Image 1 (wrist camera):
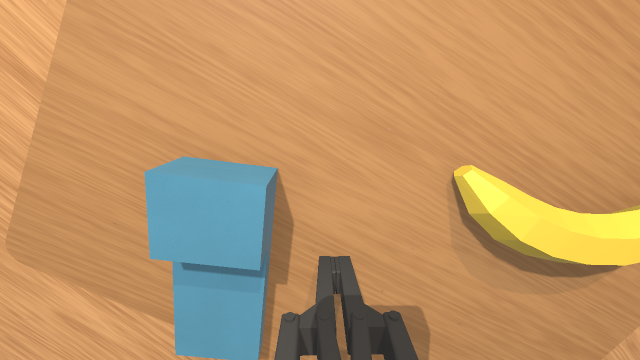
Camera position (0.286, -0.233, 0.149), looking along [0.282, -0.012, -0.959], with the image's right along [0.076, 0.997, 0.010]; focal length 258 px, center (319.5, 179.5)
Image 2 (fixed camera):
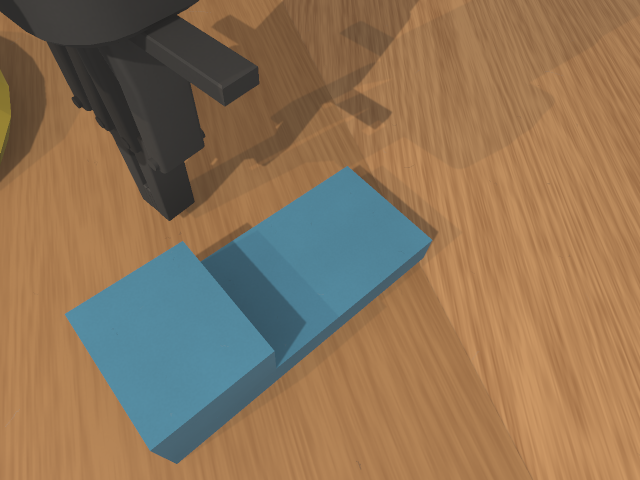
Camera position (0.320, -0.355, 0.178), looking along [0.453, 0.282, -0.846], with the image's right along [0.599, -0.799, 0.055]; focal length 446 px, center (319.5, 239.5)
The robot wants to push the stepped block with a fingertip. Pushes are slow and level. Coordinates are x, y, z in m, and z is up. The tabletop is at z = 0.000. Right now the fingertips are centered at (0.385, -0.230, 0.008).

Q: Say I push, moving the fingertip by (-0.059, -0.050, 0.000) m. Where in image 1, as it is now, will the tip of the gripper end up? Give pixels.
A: (239, 183)

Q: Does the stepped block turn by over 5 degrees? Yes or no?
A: Yes

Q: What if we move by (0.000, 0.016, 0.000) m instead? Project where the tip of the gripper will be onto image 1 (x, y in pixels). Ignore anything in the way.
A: (359, 264)

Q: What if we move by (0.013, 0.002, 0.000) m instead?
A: (338, 283)

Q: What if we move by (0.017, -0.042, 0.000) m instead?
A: (271, 294)

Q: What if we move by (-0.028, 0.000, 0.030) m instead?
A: (334, 254)
